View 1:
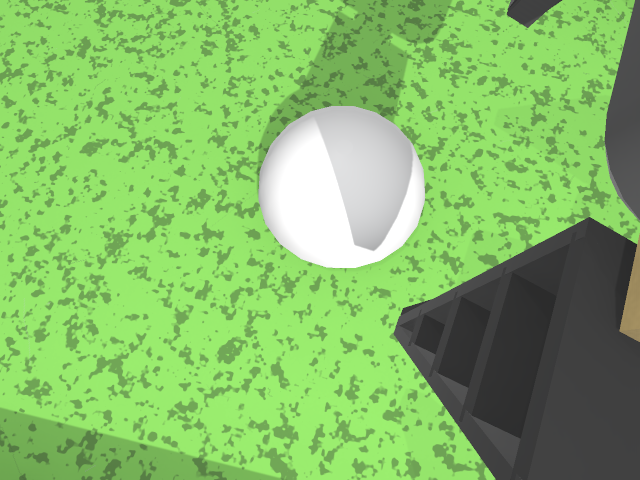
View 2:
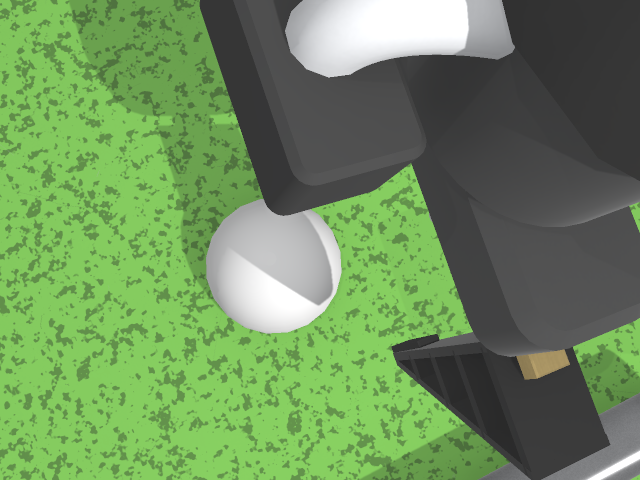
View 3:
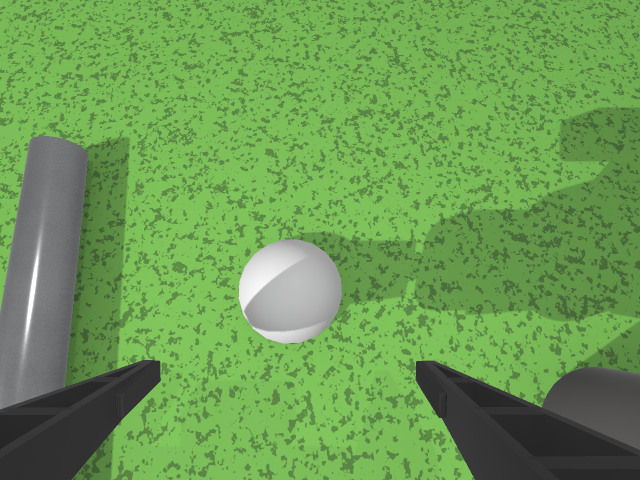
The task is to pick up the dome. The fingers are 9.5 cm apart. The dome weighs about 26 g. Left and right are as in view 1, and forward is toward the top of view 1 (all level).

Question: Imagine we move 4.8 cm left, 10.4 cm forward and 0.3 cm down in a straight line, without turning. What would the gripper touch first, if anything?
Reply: Nothing
